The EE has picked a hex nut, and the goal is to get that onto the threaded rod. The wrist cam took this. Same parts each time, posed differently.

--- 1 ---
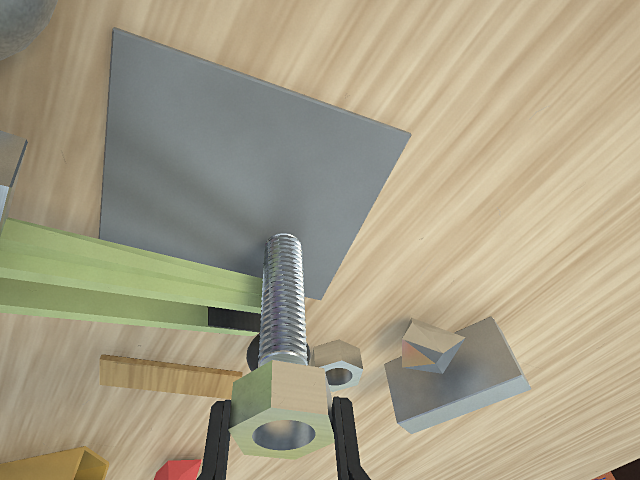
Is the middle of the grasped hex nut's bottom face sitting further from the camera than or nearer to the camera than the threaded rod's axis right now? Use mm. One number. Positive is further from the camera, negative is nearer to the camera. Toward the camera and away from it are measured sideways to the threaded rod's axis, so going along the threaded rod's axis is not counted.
-3.7
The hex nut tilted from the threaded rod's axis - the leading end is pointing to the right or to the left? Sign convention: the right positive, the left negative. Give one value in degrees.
0
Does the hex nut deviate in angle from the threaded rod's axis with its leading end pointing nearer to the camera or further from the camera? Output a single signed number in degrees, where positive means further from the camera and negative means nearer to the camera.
0
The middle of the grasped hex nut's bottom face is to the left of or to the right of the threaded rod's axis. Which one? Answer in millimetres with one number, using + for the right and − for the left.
0.4
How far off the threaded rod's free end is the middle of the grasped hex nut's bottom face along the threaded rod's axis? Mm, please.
9.4 mm

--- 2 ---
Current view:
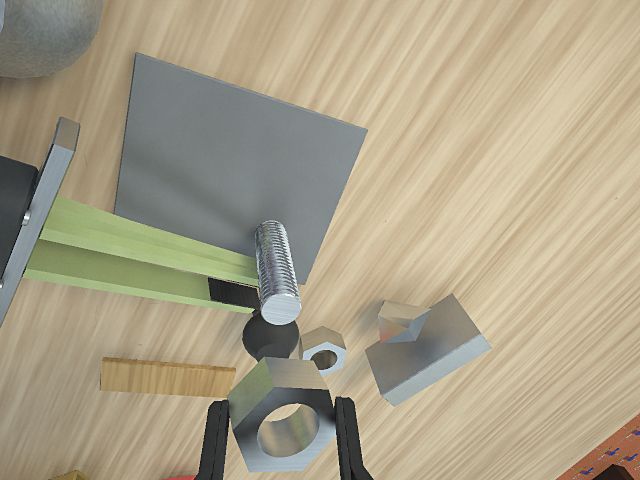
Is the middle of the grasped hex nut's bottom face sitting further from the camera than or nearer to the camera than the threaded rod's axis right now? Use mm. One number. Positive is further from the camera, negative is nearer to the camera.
-3.0
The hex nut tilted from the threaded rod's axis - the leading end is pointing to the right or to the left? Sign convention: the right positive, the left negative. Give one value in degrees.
-9
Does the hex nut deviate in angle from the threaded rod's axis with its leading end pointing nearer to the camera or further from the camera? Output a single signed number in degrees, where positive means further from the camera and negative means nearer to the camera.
12
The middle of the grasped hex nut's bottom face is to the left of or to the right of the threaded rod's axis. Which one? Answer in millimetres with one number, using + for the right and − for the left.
-4.5
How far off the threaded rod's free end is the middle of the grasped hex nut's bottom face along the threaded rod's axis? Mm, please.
40.8 mm

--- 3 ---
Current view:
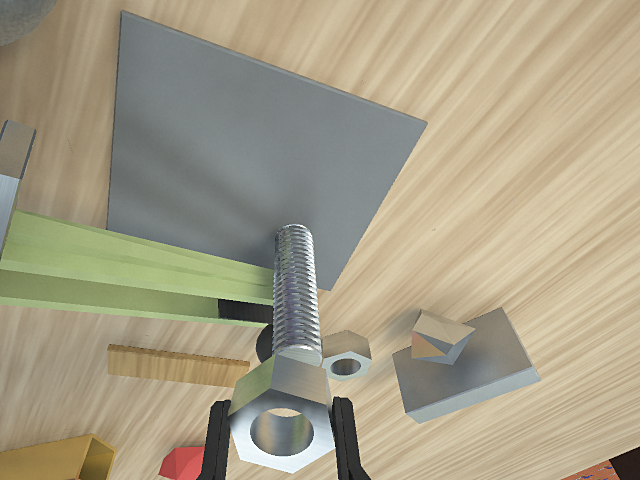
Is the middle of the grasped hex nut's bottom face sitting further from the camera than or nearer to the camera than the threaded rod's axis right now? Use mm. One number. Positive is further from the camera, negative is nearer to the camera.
0.7
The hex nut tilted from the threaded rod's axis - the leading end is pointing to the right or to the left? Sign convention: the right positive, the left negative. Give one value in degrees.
4
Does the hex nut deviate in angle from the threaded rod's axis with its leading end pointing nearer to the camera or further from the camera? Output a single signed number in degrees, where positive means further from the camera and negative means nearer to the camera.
19
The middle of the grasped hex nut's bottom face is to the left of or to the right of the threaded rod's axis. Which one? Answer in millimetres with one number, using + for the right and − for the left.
-3.4
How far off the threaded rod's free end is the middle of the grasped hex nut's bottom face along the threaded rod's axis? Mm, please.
10.3 mm

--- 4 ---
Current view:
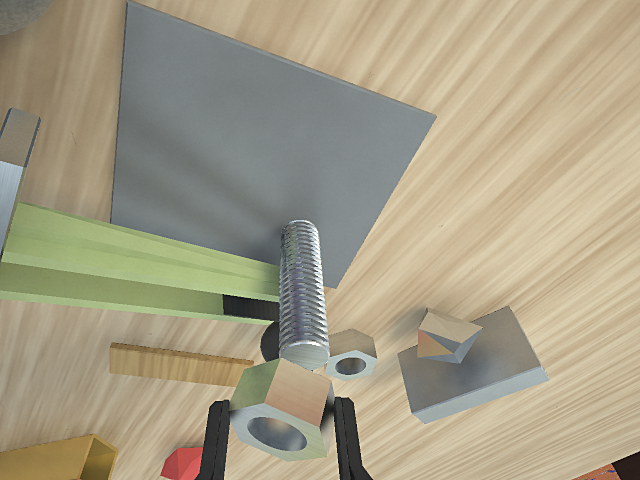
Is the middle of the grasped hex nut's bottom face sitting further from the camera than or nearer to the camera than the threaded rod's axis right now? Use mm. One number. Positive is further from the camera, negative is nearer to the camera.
2.1
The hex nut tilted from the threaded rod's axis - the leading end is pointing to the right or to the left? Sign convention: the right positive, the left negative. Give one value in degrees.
17
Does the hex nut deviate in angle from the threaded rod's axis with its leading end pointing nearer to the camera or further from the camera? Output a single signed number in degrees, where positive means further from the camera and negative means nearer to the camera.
2
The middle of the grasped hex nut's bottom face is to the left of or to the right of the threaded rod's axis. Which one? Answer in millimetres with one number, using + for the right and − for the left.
-4.0
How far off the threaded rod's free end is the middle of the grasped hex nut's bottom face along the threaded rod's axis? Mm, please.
8.7 mm

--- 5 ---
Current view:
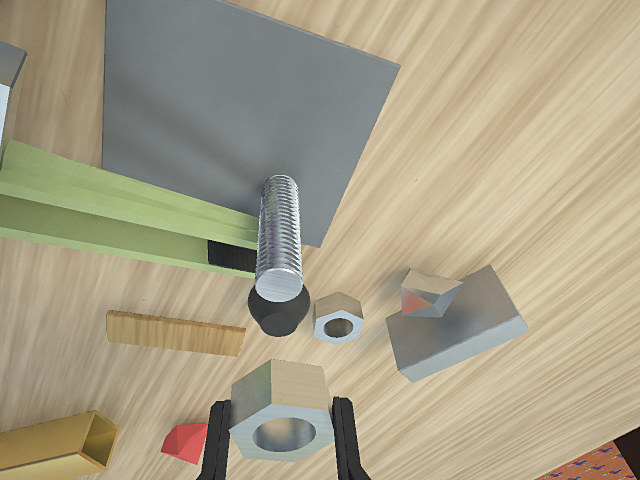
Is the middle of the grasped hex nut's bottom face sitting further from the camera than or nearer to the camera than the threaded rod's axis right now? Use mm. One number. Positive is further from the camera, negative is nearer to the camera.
13.6
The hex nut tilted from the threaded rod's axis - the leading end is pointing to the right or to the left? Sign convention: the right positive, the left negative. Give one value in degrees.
-2
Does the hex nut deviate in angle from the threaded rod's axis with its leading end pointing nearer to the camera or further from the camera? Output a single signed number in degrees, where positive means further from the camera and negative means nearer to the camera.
4
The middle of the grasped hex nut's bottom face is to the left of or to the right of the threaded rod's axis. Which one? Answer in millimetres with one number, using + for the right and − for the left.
1.5
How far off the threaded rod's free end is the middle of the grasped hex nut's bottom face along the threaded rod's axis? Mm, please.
28.2 mm

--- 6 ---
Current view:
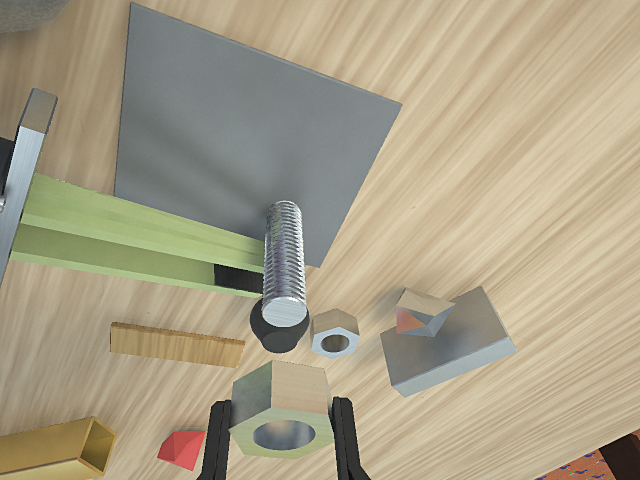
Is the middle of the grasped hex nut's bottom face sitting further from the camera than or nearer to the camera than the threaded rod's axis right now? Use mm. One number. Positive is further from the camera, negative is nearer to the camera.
0.0
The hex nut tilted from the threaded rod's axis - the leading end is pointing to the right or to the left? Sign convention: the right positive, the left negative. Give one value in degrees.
0
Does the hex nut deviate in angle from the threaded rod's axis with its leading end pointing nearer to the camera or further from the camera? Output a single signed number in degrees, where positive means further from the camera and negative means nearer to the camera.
0
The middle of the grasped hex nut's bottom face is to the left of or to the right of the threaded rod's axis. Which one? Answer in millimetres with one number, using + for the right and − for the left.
0.0
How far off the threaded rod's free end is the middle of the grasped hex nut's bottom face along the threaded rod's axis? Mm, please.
28.2 mm

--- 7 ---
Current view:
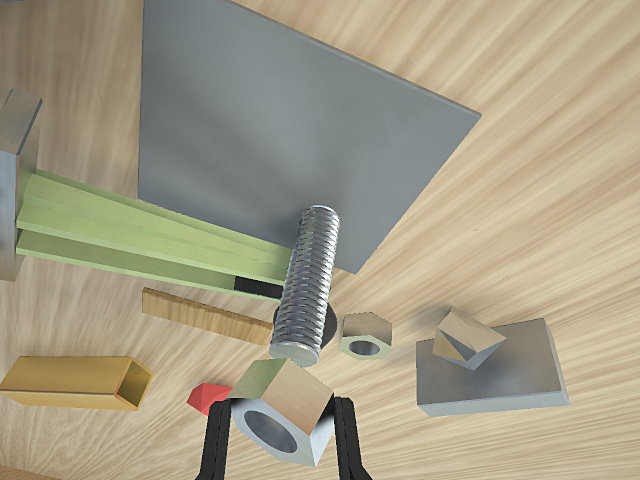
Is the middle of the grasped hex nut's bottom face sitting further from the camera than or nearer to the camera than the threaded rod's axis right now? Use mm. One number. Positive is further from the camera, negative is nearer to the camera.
1.0
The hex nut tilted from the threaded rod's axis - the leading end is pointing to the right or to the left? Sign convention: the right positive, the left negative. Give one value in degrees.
21
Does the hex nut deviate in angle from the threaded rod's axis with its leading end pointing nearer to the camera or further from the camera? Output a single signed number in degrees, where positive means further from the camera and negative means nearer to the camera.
8
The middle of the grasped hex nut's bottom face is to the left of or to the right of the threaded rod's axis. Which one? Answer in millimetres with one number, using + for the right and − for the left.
2.6
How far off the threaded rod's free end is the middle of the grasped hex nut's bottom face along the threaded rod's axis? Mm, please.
9.5 mm
